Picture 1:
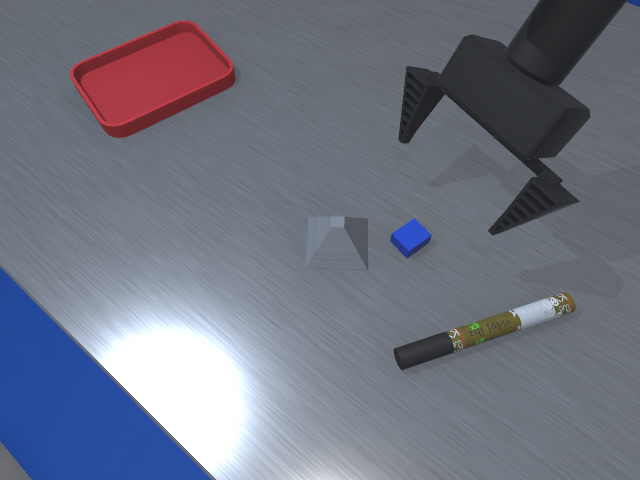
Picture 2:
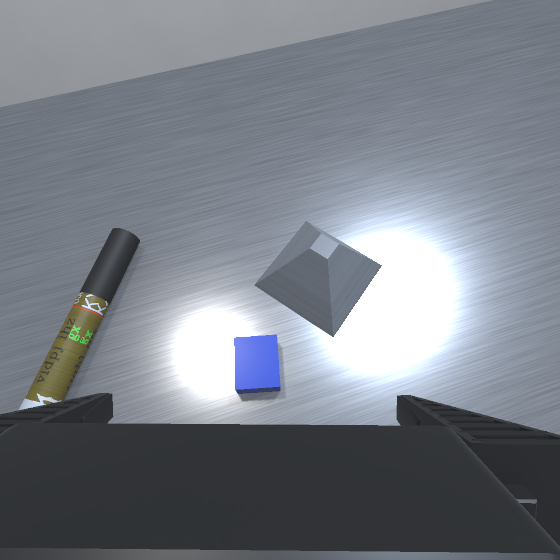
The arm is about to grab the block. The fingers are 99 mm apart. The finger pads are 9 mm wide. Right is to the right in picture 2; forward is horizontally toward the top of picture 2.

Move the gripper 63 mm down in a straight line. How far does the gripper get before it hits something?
About 56 mm
